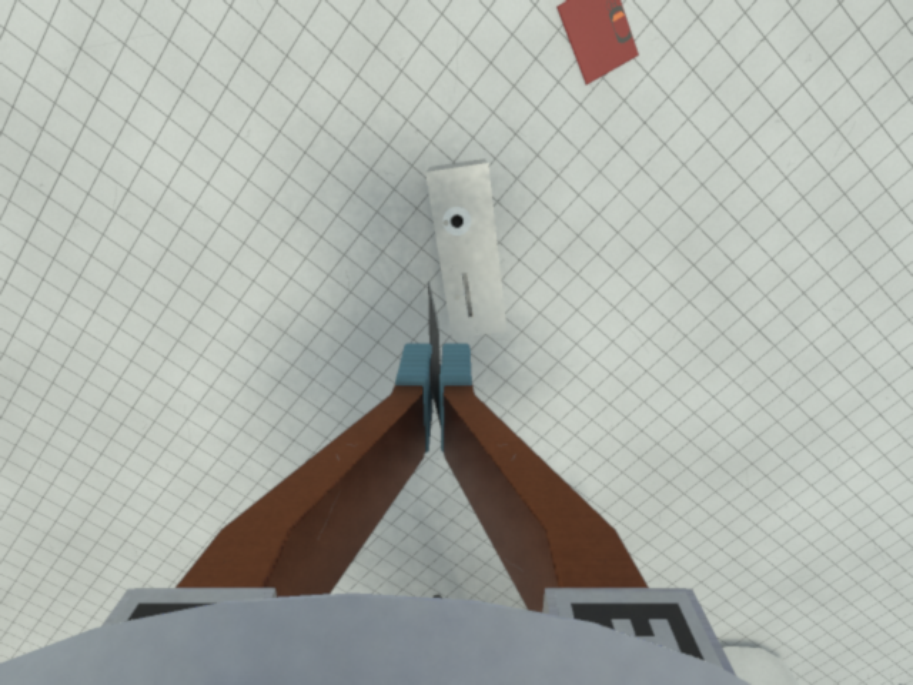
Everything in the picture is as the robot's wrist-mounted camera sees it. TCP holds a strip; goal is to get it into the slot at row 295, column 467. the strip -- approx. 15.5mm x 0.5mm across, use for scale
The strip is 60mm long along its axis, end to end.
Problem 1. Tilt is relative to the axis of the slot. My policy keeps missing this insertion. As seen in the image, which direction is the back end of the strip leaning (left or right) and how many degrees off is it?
Right, 4 degrees

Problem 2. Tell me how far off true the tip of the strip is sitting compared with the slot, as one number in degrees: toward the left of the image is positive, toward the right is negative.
4°

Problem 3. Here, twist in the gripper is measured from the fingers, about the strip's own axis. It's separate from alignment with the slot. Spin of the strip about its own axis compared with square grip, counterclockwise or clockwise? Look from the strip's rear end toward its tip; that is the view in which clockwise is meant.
counterclockwise

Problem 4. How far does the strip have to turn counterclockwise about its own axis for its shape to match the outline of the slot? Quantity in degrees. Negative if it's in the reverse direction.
-2

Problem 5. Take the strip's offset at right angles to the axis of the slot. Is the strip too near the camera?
Yes

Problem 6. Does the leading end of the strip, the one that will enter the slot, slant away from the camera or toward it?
toward

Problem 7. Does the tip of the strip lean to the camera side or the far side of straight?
It leans to the camera side, by 7°.

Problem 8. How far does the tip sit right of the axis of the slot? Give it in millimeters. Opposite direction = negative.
-11.8

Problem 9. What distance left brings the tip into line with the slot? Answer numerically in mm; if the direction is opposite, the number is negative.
-11.8
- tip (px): (433, 301)
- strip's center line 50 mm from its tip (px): (436, 387)
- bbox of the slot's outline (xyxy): [462, 273, 472, 317]
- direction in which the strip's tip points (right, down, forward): [-0.06, -0.51, 0.86]
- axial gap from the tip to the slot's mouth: 12.0 mm
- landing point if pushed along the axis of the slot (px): (434, 291)
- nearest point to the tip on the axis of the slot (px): (468, 306)
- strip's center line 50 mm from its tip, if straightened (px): (423, 366)
